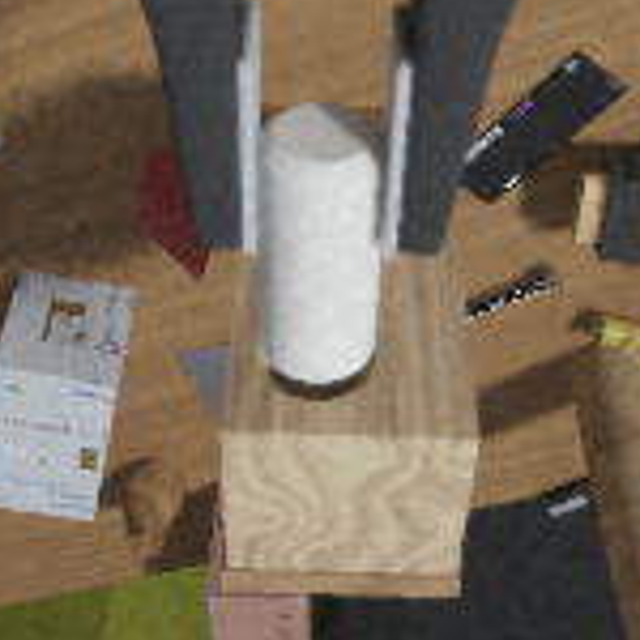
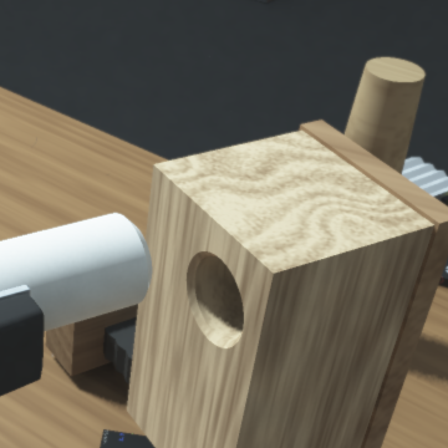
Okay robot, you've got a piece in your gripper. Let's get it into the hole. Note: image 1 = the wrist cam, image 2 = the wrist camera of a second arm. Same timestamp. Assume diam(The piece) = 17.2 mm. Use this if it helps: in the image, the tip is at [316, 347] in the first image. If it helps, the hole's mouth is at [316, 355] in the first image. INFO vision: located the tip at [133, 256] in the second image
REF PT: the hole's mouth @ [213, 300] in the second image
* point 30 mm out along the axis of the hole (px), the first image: [319, 227]
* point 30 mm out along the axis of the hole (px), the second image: [84, 339]
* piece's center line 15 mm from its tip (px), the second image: [61, 276]
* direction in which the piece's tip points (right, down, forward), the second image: [0.88, -0.26, 0.40]
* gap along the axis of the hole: 20.6 mm
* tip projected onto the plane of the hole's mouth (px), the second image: [225, 231]
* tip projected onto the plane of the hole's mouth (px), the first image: [314, 432]
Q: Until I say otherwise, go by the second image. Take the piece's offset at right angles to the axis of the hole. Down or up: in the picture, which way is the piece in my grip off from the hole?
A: up
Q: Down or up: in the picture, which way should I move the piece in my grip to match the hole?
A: down
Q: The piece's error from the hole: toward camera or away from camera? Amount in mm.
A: Toward camera, 11.3 mm.
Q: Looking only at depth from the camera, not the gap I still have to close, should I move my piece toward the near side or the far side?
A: Toward the far side.
